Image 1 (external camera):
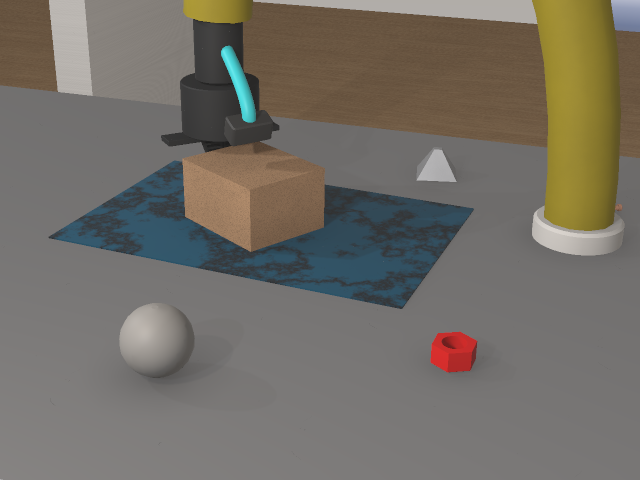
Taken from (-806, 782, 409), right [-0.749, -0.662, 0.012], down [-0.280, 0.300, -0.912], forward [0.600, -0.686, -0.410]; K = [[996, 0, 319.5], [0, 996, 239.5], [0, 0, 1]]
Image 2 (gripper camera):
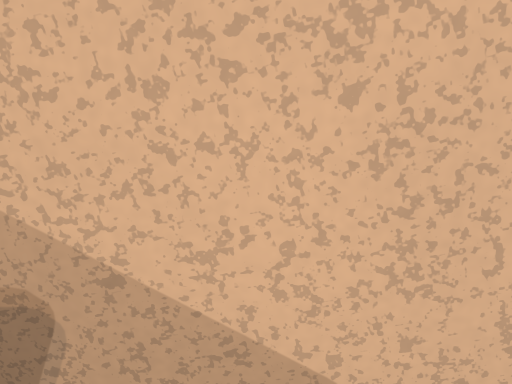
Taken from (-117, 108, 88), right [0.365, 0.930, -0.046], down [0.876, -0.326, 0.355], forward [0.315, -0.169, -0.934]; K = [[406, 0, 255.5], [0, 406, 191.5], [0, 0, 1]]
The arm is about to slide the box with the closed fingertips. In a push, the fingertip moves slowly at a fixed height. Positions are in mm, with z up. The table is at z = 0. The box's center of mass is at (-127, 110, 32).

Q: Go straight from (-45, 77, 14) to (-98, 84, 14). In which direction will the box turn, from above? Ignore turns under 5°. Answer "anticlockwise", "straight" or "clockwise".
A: clockwise
